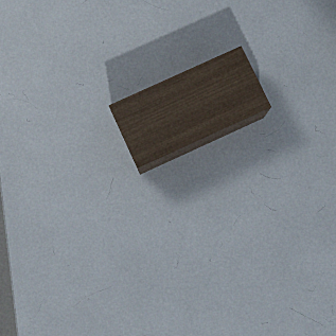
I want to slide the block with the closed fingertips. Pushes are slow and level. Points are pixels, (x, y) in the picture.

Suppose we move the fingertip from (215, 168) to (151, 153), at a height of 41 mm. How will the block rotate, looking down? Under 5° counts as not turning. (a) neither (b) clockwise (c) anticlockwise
b

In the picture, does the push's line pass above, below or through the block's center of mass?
Below it

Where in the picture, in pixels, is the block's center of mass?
(189, 112)
